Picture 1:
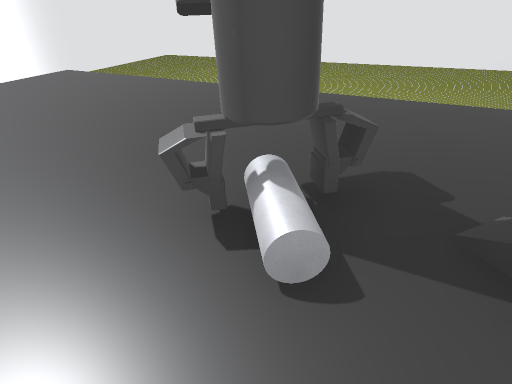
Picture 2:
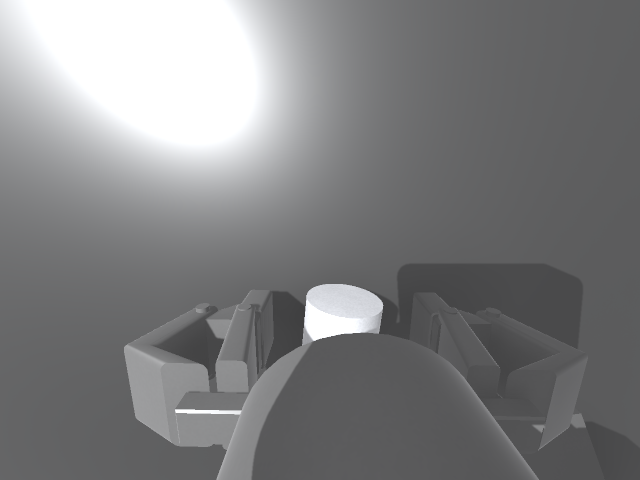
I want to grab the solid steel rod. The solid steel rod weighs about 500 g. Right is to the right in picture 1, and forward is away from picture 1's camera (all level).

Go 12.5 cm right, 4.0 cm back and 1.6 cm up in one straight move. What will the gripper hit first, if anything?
The solid steel rod
